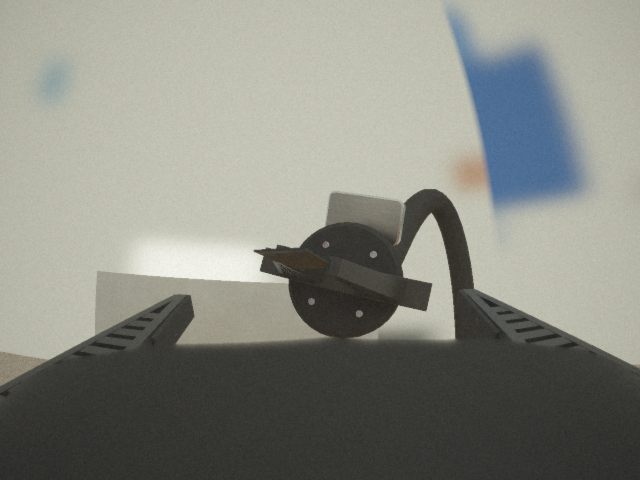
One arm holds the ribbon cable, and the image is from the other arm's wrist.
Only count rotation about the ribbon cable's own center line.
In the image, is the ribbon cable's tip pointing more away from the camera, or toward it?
toward
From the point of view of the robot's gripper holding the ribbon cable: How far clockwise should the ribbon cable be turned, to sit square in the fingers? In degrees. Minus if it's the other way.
-14
